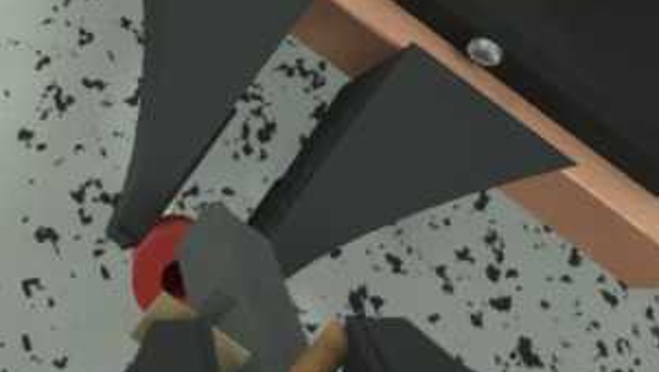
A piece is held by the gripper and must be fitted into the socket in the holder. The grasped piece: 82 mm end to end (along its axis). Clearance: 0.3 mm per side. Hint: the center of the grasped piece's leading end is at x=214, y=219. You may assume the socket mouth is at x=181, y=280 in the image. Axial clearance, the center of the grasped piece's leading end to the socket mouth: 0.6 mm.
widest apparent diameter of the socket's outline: 41 px
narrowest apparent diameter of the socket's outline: 41 px
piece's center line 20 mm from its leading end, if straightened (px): x=229, y=238

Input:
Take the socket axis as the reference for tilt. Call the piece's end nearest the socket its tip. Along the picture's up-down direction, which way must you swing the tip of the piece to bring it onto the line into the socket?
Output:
Downward

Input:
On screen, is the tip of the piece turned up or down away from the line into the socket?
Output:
up

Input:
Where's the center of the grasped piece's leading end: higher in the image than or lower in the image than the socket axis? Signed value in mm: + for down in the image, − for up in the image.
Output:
-8.3

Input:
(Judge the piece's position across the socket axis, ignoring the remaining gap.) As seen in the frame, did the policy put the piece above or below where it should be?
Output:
Above
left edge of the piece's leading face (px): x=196, y=218
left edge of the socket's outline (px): x=160, y=280
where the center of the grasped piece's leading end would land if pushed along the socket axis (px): x=214, y=218
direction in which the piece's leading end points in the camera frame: [0.03, -0.18, 0.98]
